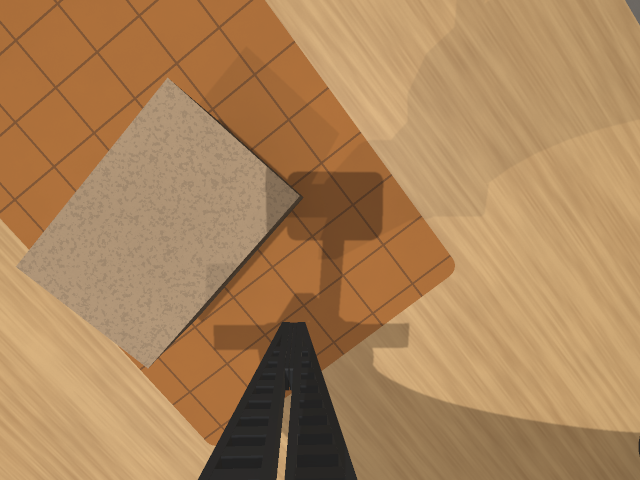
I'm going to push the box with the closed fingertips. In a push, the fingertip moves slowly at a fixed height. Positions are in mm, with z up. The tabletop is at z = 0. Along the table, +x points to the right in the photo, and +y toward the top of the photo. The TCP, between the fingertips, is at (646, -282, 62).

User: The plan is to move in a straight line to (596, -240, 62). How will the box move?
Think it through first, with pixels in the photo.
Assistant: The push goes from (293, 331) to (194, 253).
In the photo, it goes mostly left.
The center of mass is at (187, 225). Projected to the push's height, it's at (166, 229).
The push's line passes through the center of mass.
Pushing left, through the center of mass, slides it with almost no turn.
Answer: It slides along with almost no turn.
